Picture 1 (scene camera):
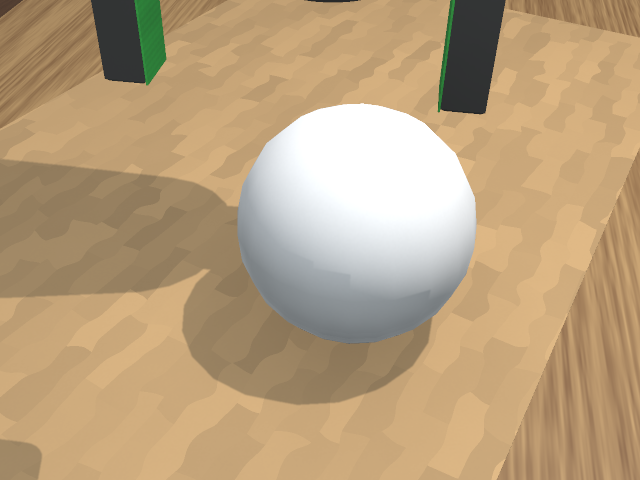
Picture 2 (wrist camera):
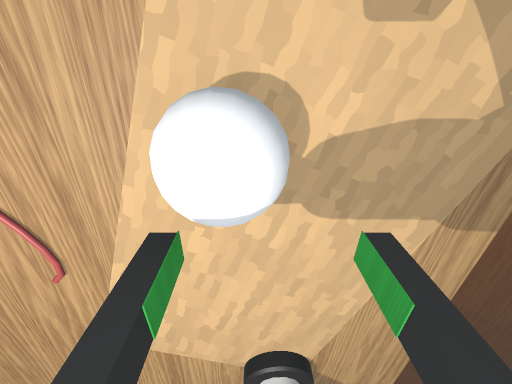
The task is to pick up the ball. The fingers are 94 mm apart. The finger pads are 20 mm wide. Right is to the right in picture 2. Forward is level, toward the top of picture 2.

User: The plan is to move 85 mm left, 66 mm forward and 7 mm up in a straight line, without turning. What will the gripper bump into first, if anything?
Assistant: The ball
